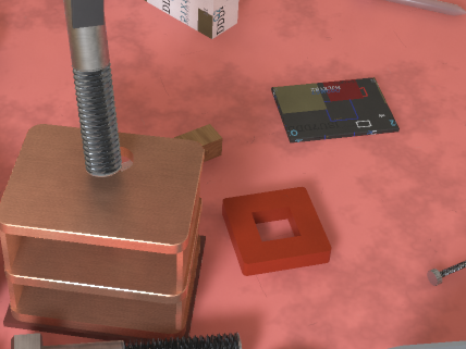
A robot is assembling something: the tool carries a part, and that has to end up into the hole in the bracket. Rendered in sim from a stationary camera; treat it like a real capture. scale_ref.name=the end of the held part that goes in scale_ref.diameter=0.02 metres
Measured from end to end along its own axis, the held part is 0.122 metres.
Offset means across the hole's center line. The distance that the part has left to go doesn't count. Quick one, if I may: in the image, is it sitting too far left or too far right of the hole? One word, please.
left
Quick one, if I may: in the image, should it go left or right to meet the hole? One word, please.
right
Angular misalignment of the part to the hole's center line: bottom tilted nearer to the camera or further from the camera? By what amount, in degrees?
nearer, 13°
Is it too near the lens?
Yes
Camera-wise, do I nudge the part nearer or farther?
farther
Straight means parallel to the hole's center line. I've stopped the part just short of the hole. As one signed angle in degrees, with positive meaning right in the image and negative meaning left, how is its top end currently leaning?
-4°
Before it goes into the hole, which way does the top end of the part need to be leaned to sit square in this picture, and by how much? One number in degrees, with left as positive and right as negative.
-4°
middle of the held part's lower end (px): (104,168)
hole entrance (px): (115,158)
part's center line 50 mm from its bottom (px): (93,85)
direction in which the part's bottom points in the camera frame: [0.08, 0.88, 0.47]
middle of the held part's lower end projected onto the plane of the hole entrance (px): (104,174)
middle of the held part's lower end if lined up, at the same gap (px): (115,152)
